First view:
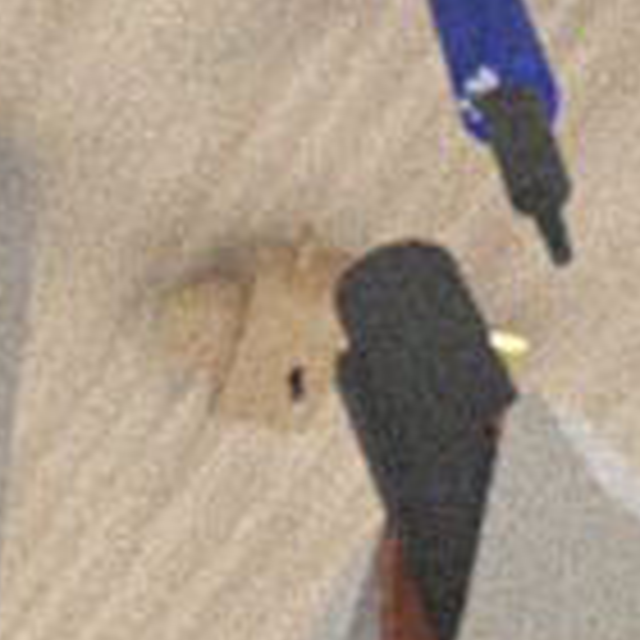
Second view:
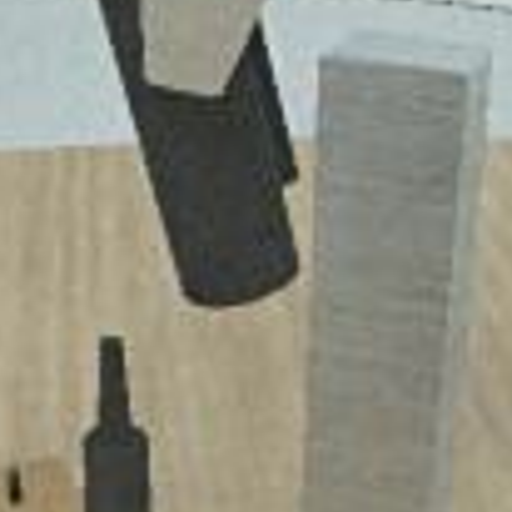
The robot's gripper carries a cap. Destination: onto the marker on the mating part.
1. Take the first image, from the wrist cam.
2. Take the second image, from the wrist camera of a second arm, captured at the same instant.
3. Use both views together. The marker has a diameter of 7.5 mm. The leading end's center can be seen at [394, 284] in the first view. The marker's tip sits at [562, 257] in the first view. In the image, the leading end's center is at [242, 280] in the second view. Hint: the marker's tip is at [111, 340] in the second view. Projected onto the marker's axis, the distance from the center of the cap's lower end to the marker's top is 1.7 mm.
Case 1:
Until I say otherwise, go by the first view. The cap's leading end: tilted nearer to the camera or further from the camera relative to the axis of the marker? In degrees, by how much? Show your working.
If it were straight, the cap would be seen about 39° from end-on
It's seen about 51° from end-on
Its tail end leans 51 - 39 = 12° further from the camera, so its leading end points nearer to the camera
Final answer: Nearer, 12°

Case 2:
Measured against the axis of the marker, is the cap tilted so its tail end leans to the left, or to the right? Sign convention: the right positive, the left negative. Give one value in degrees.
+9

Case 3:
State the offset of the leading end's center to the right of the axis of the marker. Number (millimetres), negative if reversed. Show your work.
Leading end at [394, 284], marker at [562, 257]
Gap along the axis ≈ 1.7 mm
Pushed straight on, it lands at [392, 273]
Its miss has a component of 168.2 px to the left
Scale that way ≈ 10.3 px/mm
Offset = 168.2 / 10.3 = 16.3 mm
Final answer: -16.3
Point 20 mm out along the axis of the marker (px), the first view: [610, 395]
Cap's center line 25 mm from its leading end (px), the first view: [484, 491]
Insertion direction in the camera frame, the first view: [-0.11, -0.64, 0.76]
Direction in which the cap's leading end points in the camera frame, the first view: [-0.30, -0.72, 0.62]
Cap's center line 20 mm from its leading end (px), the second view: [193, 101]
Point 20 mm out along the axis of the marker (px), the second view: [105, 146]
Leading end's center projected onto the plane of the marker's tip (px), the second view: [242, 295]

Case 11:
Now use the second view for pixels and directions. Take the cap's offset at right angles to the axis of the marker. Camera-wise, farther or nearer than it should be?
Farther

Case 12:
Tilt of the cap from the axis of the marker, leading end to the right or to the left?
Right

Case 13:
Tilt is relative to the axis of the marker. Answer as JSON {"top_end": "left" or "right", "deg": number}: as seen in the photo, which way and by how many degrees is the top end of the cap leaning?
{"top_end": "left", "deg": 15}

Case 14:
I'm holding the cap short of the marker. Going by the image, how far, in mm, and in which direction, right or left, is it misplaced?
13.3 mm, right

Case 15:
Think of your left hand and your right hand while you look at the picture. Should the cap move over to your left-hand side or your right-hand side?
It should move over to the left-hand side.
